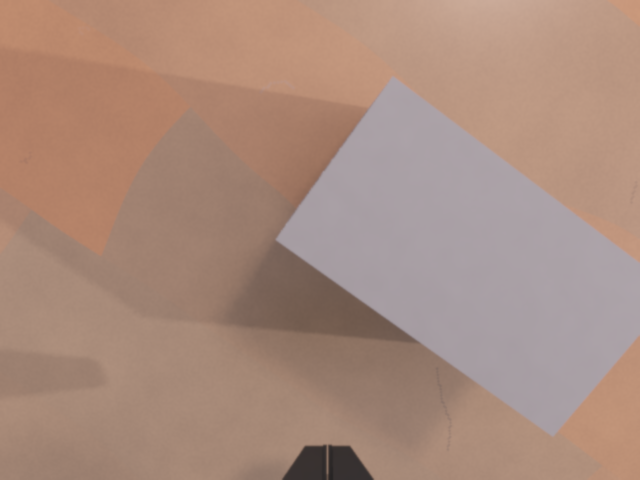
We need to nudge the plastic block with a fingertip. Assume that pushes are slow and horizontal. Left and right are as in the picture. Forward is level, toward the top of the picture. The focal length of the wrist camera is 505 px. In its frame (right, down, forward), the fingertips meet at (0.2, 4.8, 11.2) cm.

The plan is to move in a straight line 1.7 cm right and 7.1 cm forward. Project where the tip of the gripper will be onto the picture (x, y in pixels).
(410, 129)

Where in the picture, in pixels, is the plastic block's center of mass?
(445, 245)

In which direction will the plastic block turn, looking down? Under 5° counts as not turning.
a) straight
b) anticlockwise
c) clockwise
c
